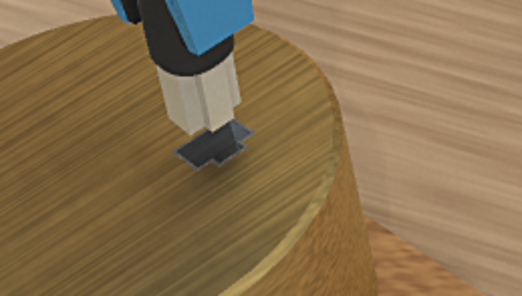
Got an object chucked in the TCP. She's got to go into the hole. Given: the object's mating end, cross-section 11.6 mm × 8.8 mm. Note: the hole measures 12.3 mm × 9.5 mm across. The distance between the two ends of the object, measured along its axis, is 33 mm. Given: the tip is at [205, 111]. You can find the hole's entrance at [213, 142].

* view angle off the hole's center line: 53°
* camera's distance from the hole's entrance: 24.5 cm
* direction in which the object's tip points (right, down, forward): [0.22, 0.65, 0.73]
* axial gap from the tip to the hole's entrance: 7 mm
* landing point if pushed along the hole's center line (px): [214, 141]
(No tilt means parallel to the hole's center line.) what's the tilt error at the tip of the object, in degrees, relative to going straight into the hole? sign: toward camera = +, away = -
-7°
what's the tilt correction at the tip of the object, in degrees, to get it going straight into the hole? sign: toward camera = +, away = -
+7°
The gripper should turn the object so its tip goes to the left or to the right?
So the tip goes to the right.
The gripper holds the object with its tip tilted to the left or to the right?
The tip is tilted to the left.
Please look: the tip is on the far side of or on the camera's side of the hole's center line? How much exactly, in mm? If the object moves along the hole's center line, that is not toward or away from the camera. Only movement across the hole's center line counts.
0 mm
